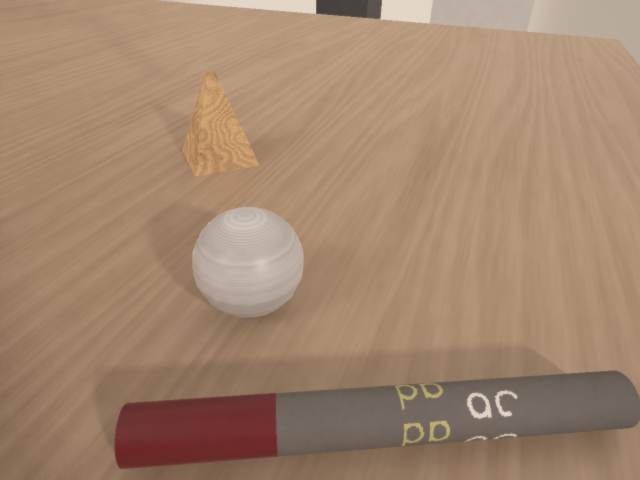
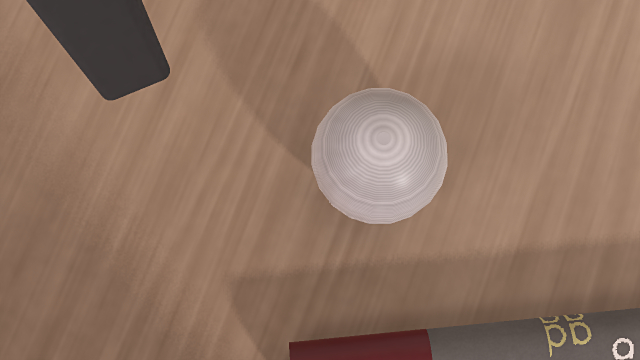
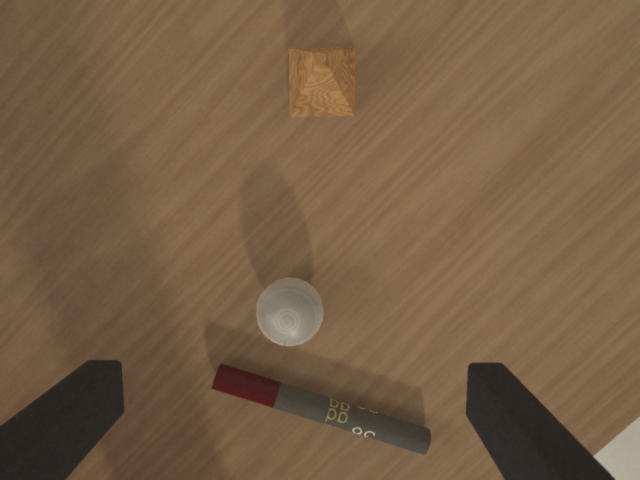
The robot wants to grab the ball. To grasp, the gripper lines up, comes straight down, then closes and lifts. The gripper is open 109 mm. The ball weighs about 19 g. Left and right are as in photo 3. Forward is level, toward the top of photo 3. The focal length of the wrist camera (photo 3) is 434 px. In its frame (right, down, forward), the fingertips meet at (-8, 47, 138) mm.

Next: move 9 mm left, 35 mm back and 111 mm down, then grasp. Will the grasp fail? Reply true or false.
true

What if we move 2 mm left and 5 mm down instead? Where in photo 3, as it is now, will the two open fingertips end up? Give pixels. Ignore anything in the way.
(123, 380) and (455, 383)

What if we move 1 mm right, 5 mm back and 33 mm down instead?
(164, 359) and (440, 361)

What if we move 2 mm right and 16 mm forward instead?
(125, 339) and (474, 342)

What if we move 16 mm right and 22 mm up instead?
(144, 427) and (554, 431)
